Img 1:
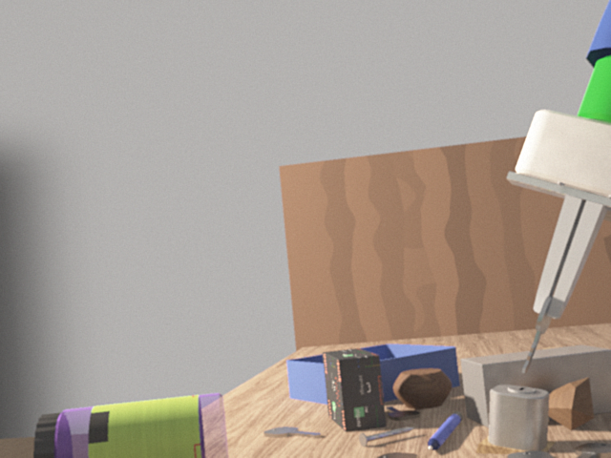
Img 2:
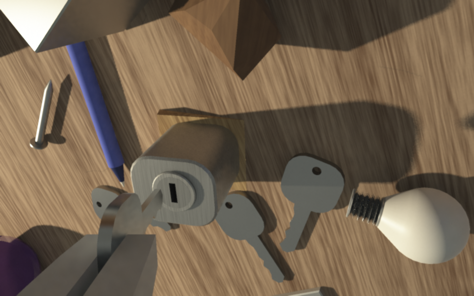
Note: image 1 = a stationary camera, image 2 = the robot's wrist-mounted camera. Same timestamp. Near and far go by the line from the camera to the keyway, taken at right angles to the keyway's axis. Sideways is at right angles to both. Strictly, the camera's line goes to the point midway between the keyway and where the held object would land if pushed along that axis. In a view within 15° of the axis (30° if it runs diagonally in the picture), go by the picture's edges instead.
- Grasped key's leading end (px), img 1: (523, 373)
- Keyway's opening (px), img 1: (521, 388)
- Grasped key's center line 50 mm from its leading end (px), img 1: (550, 304)
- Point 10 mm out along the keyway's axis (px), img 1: (522, 374)
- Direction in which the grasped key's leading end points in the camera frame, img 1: [-0.39, 0.91, -0.11]
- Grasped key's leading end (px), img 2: (159, 197)
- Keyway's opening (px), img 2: (173, 193)
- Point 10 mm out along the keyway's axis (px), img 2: (162, 207)
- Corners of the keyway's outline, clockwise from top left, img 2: (168, 182), (175, 183), (177, 202), (171, 202)
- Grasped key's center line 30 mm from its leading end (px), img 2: (137, 229)
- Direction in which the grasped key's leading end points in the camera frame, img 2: [0.00, -0.17, 0.99]
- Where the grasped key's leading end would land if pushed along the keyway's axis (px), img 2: (171, 183)
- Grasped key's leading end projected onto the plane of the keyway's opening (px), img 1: (522, 387)

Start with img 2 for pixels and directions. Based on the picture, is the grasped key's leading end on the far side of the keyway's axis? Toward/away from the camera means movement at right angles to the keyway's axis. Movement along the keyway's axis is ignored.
No

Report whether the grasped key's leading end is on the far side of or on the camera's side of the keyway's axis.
Camera's side

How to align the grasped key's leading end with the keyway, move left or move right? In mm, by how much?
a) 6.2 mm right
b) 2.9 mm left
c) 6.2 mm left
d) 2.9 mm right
d

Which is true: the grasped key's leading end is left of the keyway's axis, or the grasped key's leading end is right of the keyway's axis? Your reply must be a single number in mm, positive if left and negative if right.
+2.9

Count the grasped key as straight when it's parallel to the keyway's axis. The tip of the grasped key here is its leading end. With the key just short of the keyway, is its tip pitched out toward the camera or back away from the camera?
Back away from the camera
